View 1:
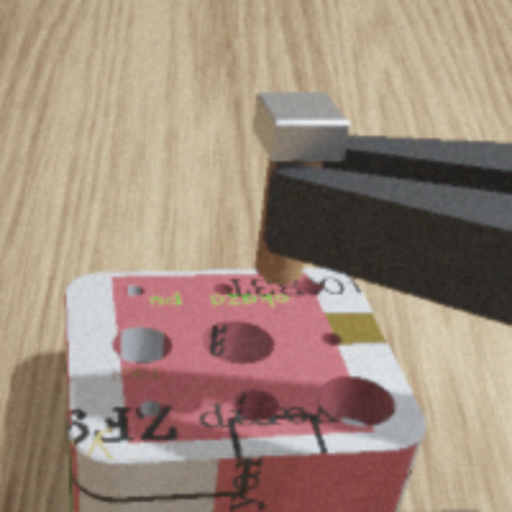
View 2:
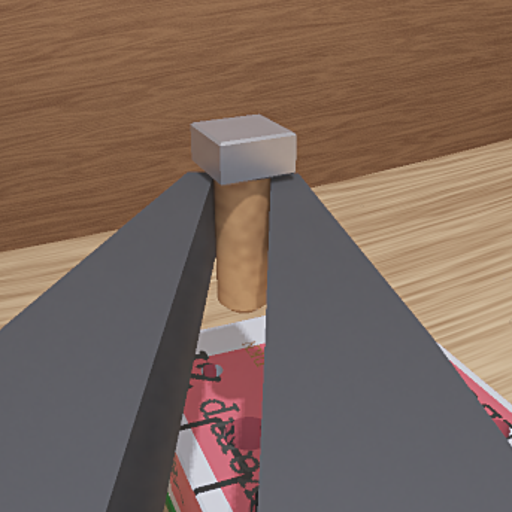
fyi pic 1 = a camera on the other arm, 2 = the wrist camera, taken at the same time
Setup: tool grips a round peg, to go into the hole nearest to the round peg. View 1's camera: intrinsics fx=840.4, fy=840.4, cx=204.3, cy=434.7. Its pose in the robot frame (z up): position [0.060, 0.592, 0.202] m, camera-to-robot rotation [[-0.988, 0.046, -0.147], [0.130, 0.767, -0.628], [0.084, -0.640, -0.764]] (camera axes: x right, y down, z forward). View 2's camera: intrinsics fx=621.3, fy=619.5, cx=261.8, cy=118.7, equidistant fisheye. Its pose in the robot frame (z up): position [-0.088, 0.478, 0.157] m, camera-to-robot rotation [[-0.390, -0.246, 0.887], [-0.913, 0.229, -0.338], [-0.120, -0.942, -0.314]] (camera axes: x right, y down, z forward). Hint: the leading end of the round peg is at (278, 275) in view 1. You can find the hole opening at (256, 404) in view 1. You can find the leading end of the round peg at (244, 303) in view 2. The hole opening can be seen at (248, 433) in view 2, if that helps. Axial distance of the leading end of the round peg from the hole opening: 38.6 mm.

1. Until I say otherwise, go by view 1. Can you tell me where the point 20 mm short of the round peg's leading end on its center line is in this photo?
(290, 192)
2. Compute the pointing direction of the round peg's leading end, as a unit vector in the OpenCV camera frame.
[-0.07, 0.73, 0.68]
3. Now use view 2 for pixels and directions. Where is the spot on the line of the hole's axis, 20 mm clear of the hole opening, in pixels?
(247, 370)
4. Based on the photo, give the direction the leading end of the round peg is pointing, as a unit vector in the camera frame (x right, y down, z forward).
[0.00, 0.96, 0.27]
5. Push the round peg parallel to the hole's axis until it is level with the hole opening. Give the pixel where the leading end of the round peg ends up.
(246, 435)
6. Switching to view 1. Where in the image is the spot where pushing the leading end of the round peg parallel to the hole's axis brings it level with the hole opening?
(259, 406)
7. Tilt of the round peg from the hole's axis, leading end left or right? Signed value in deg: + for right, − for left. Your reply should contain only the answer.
0
